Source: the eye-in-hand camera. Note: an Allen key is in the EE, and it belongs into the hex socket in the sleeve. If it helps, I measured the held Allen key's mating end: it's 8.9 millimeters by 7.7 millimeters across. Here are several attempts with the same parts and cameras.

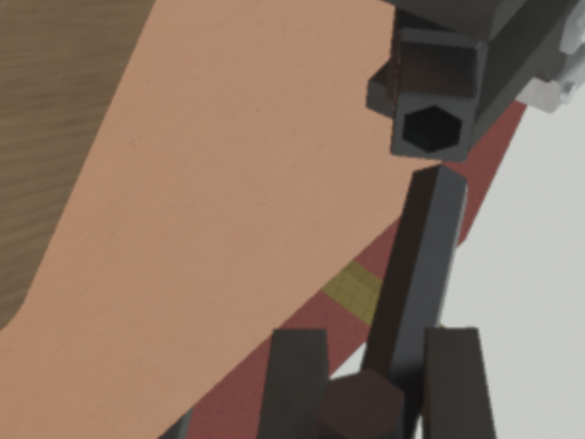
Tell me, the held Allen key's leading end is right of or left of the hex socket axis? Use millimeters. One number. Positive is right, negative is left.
2
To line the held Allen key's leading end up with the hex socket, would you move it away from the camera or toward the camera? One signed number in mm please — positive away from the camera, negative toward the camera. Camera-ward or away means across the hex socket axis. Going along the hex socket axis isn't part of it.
0
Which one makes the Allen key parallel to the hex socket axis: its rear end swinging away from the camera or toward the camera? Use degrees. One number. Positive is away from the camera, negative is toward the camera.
1.7
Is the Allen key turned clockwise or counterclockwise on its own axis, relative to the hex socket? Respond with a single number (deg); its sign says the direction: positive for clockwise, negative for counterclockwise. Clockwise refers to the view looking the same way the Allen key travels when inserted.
-4.2
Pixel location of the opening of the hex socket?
x=431, y=129
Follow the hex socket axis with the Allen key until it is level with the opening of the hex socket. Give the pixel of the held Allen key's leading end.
x=443, y=130
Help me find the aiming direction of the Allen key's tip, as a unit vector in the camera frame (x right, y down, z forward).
[0.21, -0.66, 0.72]

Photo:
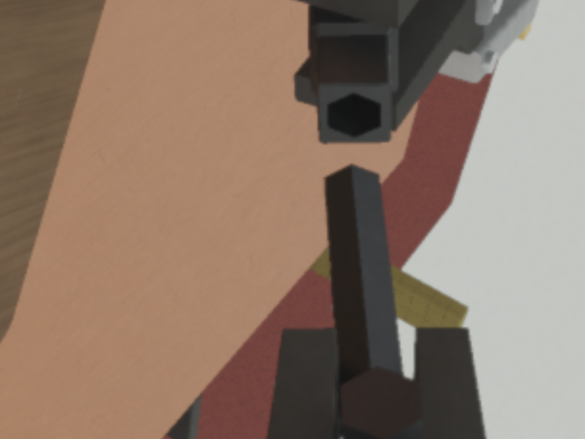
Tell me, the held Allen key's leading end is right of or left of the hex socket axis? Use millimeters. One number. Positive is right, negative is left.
0
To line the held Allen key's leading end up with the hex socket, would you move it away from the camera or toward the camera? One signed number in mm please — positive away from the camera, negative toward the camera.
6
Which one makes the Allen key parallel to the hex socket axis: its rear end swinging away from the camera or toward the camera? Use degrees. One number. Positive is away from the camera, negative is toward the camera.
4.3
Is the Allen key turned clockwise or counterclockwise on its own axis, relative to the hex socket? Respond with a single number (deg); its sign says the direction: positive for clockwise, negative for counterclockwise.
0.0
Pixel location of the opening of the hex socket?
x=354, y=115
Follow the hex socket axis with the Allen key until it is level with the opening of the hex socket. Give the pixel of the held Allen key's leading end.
x=350, y=85
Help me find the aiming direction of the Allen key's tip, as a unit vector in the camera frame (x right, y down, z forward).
[-0.07, -0.66, 0.75]

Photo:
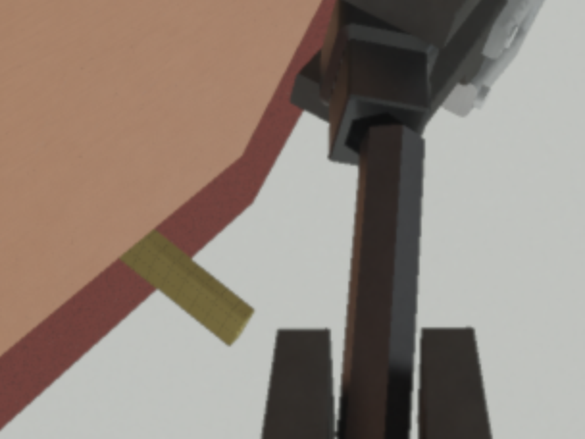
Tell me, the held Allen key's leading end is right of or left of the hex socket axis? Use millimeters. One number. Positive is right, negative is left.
2
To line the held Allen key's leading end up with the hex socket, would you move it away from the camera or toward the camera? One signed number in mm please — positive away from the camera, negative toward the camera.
2
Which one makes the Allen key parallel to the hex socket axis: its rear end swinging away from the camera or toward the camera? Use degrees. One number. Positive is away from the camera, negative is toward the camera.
-13.1
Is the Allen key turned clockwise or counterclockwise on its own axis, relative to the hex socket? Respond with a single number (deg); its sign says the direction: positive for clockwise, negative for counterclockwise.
3.4
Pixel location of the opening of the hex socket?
x=378, y=137
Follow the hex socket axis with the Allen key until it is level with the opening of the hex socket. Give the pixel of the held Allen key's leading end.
x=392, y=129
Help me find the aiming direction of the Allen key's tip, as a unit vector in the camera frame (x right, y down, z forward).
[0.07, -0.86, 0.51]

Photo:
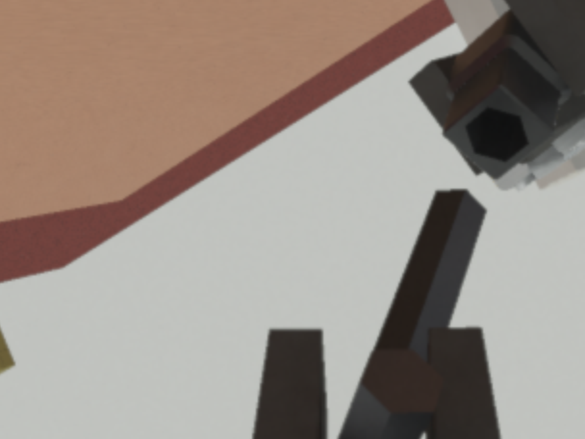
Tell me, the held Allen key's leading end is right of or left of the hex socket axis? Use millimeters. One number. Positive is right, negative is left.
-3
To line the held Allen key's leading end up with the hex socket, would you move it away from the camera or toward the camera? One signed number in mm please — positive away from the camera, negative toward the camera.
-5
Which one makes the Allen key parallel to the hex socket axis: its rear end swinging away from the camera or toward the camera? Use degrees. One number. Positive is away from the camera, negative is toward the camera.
-1.2
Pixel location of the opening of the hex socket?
x=496, y=135
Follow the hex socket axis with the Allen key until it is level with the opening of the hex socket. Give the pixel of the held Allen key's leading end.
x=471, y=158
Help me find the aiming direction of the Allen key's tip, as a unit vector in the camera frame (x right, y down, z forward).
[0.27, -0.55, 0.79]

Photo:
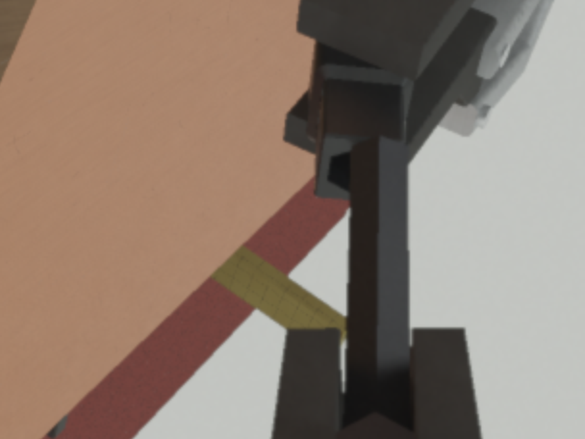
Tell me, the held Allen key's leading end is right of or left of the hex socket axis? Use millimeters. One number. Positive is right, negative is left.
3
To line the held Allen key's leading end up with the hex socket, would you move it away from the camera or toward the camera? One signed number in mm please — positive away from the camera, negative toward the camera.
6
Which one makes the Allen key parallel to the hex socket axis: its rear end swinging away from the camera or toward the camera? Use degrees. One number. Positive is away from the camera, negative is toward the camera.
-7.3
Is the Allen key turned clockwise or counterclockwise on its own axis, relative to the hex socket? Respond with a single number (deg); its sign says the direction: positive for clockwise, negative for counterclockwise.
-8.0
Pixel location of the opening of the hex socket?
x=358, y=171
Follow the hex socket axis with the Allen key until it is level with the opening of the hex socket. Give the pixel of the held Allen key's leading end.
x=379, y=141
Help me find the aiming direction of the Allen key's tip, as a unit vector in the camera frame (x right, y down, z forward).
[0.02, -0.80, 0.60]

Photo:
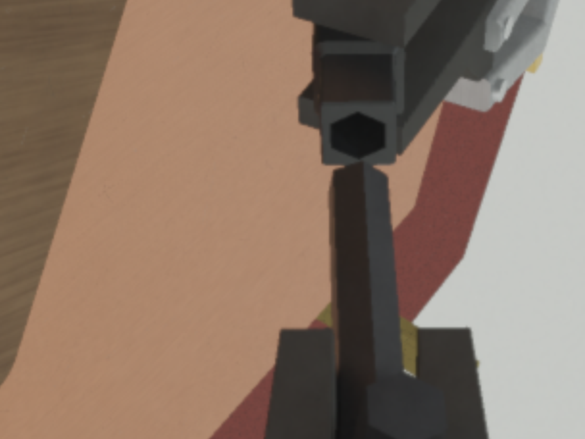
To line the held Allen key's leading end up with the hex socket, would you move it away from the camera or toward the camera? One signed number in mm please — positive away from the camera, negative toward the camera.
5
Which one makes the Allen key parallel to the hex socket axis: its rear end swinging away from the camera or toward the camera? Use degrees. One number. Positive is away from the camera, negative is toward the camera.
0.6
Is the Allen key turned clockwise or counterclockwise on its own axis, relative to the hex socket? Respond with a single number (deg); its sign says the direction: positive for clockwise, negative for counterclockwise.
10.2
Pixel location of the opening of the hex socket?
x=358, y=135
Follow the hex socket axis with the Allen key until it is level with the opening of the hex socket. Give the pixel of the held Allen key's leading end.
x=358, y=112
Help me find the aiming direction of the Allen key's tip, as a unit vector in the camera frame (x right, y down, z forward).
[-0.04, -0.68, 0.74]

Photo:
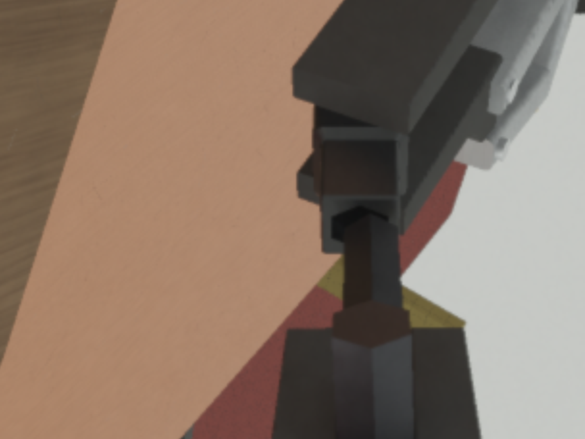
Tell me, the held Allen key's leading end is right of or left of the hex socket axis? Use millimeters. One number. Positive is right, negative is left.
2
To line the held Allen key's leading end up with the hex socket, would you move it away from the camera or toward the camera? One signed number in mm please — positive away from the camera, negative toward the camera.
0
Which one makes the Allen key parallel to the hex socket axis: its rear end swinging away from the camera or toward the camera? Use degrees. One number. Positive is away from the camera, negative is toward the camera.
20.9
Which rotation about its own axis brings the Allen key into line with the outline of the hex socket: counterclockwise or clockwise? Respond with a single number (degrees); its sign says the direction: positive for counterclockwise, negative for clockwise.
-2.3
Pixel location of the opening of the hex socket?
x=359, y=227
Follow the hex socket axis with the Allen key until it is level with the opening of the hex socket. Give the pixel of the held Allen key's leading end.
x=371, y=225
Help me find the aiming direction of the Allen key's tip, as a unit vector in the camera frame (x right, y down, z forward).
[-0.01, -0.42, 0.91]

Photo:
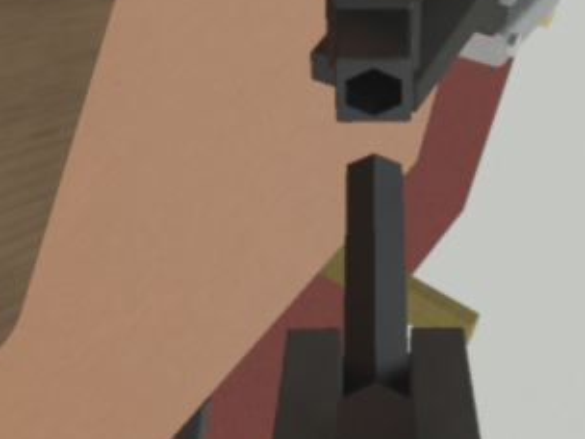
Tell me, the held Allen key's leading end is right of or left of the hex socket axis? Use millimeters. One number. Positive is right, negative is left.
0
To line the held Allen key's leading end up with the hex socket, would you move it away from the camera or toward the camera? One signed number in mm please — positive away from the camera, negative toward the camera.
0
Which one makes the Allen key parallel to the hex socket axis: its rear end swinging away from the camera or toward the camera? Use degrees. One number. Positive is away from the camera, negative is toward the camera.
0.0
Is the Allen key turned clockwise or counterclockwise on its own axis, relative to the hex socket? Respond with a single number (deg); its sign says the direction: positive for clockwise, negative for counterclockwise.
0.0
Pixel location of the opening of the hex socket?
x=373, y=92
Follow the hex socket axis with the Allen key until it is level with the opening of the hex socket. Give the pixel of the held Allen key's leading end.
x=373, y=92
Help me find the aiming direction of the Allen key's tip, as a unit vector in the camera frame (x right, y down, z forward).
[0.00, -0.71, 0.70]
